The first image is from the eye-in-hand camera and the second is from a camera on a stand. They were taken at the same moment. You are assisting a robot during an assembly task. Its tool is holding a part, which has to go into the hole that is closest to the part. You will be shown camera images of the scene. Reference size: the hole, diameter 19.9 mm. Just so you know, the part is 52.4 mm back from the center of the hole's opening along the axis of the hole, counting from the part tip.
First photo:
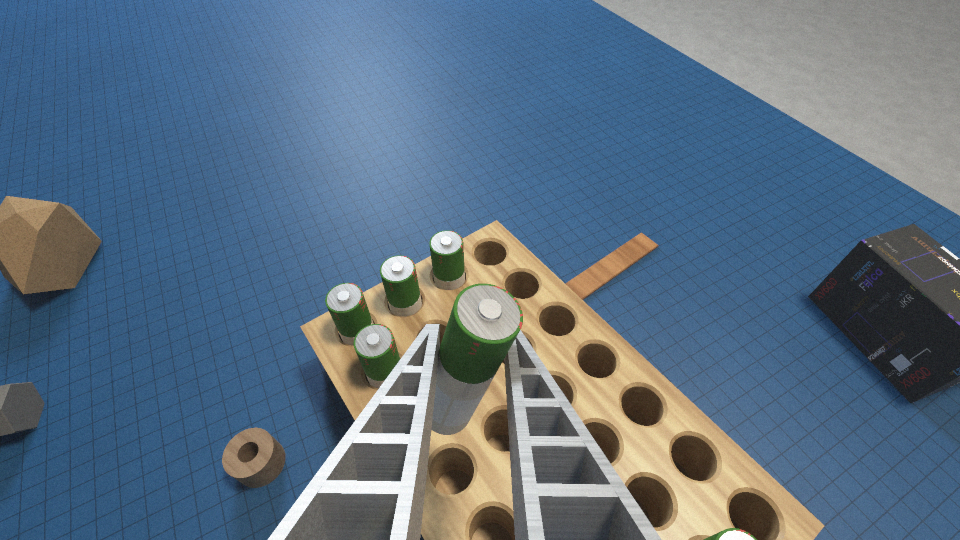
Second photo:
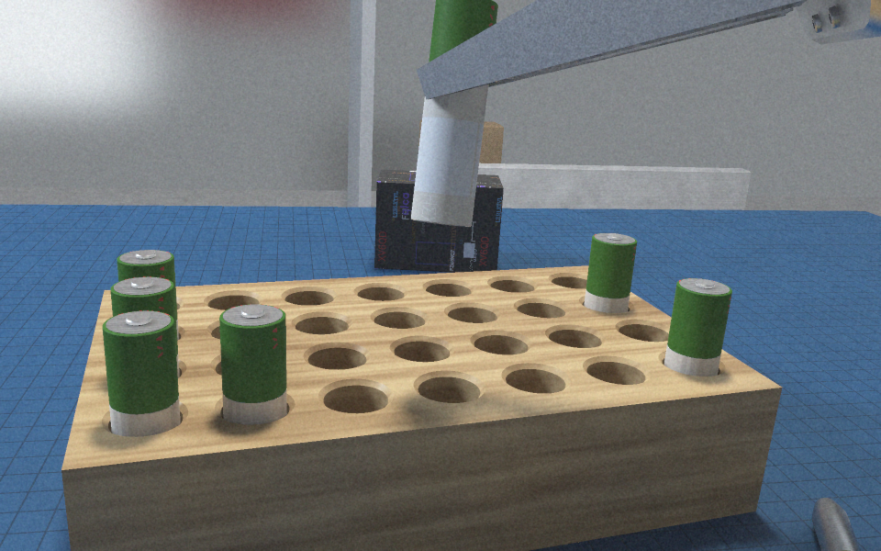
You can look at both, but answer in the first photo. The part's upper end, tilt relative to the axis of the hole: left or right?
Right

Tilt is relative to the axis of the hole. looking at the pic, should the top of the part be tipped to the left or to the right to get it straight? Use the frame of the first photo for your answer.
left

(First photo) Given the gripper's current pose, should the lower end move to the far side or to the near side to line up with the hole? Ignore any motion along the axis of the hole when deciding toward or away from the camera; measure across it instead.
Near side

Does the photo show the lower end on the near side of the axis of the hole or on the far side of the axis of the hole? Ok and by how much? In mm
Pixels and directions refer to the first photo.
5.7 mm to the far side

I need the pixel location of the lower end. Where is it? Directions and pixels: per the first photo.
(446, 409)

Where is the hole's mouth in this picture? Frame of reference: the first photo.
(451, 469)

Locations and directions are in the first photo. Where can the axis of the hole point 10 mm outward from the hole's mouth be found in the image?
(450, 462)

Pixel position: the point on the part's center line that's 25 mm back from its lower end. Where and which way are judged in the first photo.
(459, 379)

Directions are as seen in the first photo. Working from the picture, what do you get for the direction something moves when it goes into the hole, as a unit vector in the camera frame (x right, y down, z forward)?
[0.00, 0.62, 0.78]

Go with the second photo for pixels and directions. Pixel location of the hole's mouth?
(449, 386)

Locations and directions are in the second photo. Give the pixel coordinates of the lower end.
(441, 223)

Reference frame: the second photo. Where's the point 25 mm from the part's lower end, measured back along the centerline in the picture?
(450, 139)

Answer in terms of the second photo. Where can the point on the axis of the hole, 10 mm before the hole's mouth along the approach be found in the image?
(451, 357)

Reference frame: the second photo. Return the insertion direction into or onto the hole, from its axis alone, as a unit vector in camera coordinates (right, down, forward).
[-0.05, 0.95, 0.31]

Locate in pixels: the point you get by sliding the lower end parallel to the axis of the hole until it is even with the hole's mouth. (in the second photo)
(432, 381)

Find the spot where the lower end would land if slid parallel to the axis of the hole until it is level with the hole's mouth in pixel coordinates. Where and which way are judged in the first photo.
(453, 455)

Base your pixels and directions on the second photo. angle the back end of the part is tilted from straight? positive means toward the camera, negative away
-13°
